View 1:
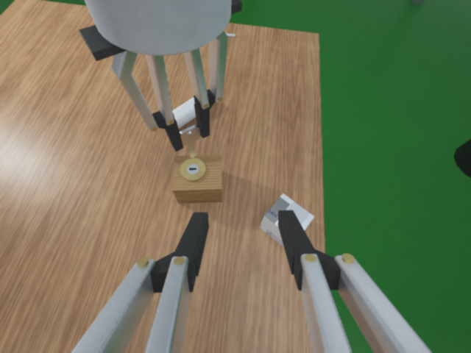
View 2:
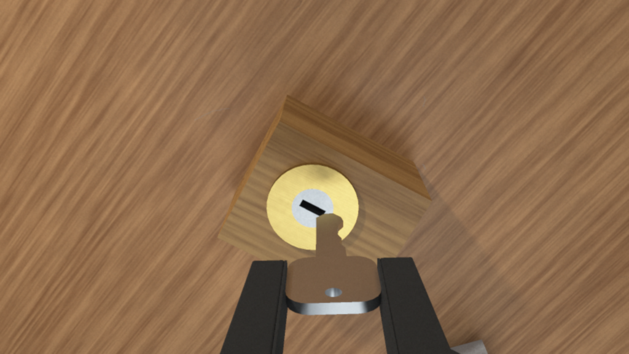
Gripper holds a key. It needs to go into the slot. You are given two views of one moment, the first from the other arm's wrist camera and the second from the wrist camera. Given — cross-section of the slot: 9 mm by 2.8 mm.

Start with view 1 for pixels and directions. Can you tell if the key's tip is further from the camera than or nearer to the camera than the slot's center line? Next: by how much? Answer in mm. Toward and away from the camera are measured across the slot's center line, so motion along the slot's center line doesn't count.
6.1 mm further
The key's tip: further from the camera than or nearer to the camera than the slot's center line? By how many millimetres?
6.1 mm further
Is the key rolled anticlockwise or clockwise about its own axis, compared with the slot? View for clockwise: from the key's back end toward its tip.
anticlockwise
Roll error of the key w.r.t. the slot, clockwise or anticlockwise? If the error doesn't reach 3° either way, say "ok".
anticlockwise
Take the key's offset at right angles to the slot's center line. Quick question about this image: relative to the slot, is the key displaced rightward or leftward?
It's displaced rightward.
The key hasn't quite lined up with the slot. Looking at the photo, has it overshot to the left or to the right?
It has overshot to the right.
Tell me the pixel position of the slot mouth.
(192, 169)
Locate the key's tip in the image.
(193, 156)
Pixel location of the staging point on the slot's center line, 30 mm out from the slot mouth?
(189, 156)
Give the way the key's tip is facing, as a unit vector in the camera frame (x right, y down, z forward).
[-0.05, 0.46, 0.89]
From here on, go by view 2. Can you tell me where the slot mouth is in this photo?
(312, 208)
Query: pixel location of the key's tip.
(329, 216)
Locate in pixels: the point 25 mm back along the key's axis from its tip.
(331, 253)
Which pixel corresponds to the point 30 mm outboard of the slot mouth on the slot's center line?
(310, 247)
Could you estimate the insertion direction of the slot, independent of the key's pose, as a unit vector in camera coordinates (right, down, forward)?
[0.02, -0.33, 0.94]
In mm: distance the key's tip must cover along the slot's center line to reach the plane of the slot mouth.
17.9 mm
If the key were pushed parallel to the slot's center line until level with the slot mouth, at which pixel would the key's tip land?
(328, 195)
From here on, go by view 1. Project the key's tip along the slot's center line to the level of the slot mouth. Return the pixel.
(195, 164)
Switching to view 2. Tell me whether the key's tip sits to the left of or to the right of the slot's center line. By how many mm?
5.5 mm right
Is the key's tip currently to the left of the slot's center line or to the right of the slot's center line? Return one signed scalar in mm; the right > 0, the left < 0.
5.5
